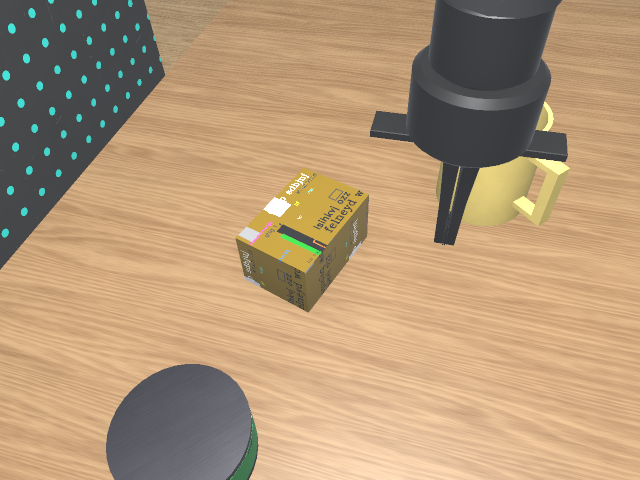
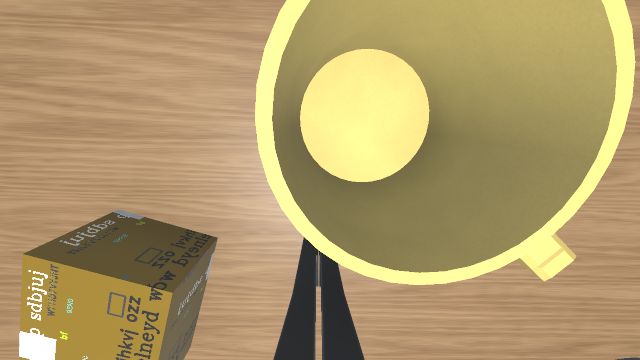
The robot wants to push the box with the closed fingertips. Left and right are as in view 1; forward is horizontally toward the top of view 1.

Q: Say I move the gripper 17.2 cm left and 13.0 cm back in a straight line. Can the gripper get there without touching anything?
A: No.
